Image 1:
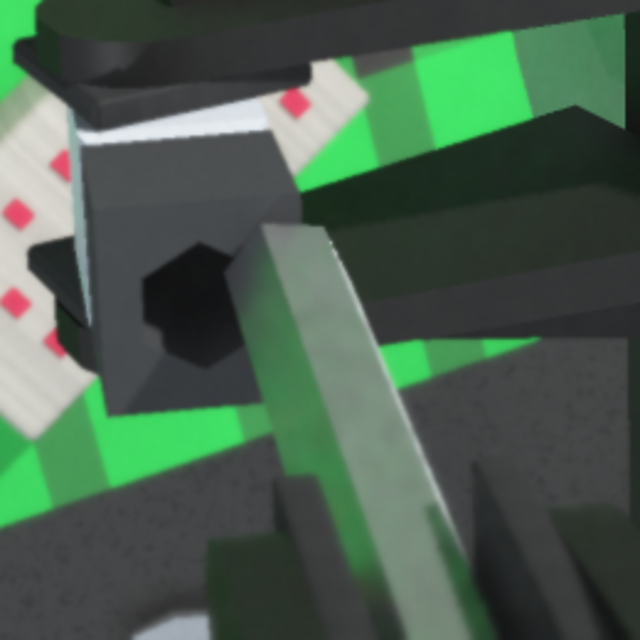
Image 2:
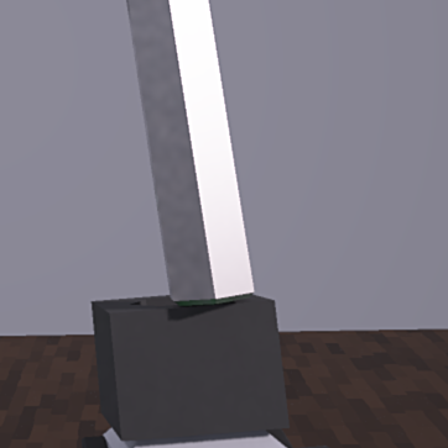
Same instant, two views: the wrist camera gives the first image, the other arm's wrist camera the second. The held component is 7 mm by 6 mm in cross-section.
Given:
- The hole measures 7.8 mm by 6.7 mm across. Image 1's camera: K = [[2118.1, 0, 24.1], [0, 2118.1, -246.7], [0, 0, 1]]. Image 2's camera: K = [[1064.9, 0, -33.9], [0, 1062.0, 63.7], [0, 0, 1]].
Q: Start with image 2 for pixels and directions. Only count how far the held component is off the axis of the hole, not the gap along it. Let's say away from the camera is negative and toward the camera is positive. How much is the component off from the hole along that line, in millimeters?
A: +4 mm
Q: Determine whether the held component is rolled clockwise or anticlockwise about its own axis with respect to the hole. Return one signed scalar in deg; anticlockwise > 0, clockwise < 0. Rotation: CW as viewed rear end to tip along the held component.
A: 22
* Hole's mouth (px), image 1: (202, 306)
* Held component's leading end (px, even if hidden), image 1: (285, 271)
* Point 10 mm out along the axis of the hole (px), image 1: (229, 394)
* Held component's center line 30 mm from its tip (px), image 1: (410, 614)
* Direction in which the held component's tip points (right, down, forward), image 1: [-0.06, -0.24, 0.97]
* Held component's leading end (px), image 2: (212, 300)
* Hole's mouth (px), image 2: (176, 300)
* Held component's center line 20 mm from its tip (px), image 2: (172, 45)
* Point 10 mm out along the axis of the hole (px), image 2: (164, 177)
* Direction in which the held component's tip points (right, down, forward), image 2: [0.12, 0.98, -0.14]
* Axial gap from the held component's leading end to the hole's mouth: 0 mm
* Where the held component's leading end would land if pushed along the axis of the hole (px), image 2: (212, 303)
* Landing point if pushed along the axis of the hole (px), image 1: (284, 269)
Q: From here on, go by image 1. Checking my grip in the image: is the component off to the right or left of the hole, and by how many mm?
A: Right, 5 mm
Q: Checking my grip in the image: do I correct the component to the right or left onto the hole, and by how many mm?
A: Left, 5 mm
